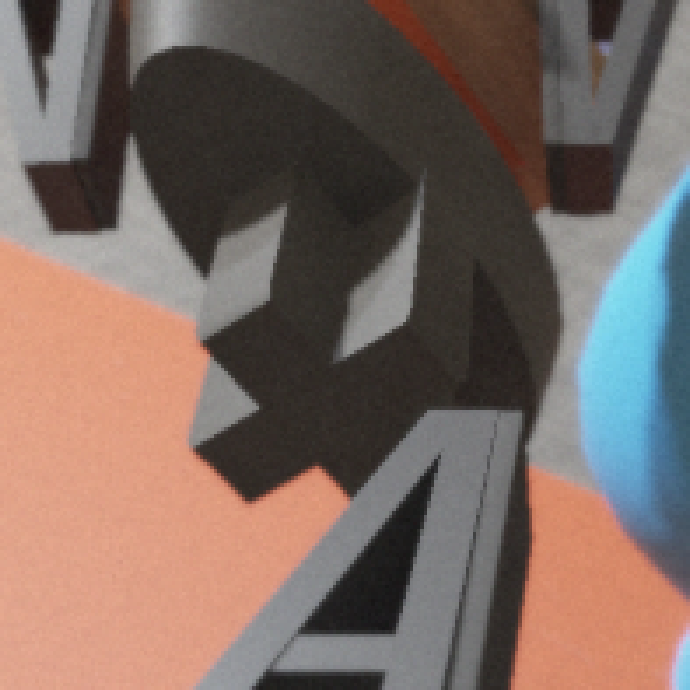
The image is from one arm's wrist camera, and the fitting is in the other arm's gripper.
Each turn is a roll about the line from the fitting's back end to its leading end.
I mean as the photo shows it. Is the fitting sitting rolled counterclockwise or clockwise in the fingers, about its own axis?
counterclockwise
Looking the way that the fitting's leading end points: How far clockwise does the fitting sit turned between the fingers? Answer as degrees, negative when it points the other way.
31
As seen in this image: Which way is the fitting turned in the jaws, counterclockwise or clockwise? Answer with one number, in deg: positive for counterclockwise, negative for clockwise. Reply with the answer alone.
31
